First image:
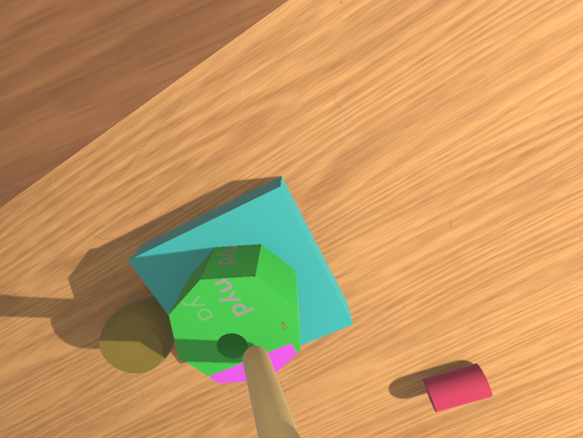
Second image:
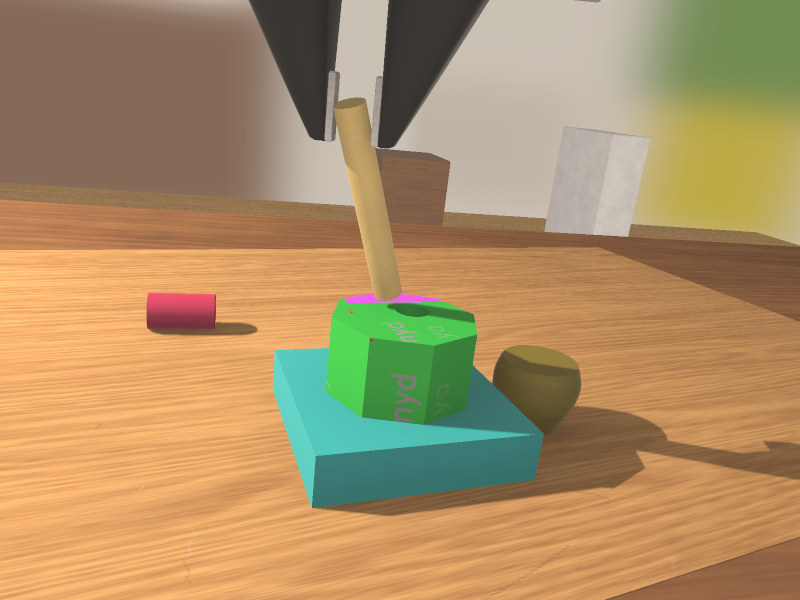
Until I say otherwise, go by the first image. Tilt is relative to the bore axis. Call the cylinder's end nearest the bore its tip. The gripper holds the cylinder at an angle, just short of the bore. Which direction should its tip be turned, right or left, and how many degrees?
Right, 9.4 degrees

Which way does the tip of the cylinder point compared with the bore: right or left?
Left

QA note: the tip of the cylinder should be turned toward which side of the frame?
Right

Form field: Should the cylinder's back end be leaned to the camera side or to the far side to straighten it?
The back end should be leaned 20.0° to the far side.

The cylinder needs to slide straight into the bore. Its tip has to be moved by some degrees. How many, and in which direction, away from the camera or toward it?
20.0 degrees, toward the camera.

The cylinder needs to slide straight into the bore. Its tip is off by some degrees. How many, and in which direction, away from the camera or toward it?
20.0 degrees, away from the camera.

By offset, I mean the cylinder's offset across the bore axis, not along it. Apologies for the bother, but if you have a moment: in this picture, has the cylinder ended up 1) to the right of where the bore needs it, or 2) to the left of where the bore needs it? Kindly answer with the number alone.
1

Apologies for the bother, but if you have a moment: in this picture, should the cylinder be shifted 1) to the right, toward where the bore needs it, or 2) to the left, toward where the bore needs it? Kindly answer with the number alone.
2
